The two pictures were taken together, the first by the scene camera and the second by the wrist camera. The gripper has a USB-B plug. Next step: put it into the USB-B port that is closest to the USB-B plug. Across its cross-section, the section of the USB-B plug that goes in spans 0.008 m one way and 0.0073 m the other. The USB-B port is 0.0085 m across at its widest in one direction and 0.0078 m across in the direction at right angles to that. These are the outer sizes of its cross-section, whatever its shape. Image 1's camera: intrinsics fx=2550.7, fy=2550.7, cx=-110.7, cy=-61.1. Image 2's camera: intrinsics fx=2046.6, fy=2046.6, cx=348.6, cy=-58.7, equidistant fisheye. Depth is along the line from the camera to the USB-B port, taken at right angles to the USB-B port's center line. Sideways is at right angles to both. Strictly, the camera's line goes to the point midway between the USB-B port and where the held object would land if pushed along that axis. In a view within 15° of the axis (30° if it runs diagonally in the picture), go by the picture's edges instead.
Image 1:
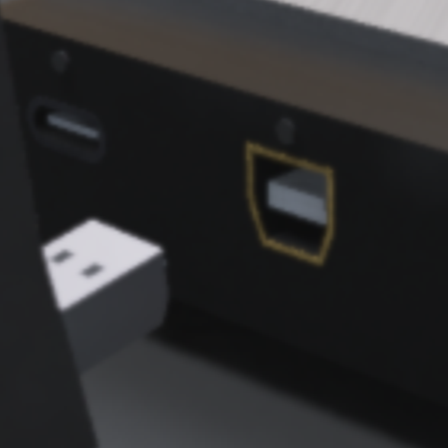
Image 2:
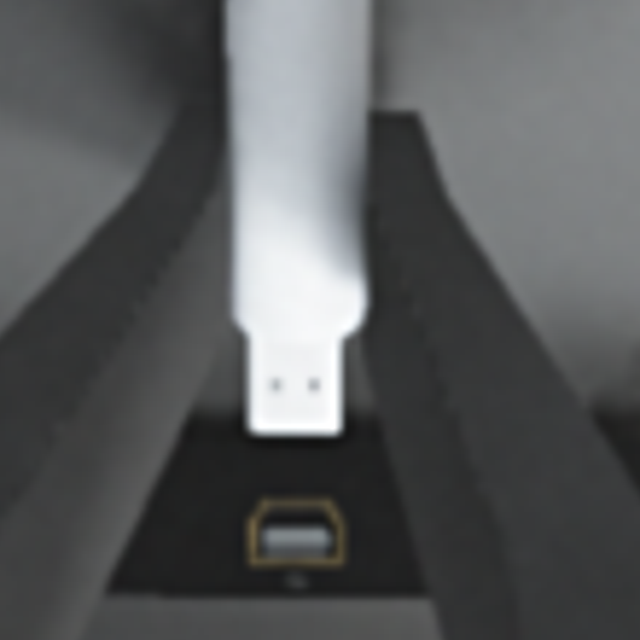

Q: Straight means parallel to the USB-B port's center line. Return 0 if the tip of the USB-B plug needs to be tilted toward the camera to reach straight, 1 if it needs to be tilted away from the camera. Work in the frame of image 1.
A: 1
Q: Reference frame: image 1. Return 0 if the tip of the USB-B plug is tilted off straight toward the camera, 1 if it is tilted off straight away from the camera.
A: 0
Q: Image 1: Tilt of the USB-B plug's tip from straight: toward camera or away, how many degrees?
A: Toward, 4°
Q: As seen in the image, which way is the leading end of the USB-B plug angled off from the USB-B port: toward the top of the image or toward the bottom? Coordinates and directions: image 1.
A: top
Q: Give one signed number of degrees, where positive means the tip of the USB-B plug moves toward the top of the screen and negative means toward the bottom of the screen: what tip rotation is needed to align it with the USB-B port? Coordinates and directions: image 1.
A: -6
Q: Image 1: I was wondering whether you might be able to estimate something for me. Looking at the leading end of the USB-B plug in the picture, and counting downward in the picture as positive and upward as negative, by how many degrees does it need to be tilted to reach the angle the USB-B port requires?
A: +6°
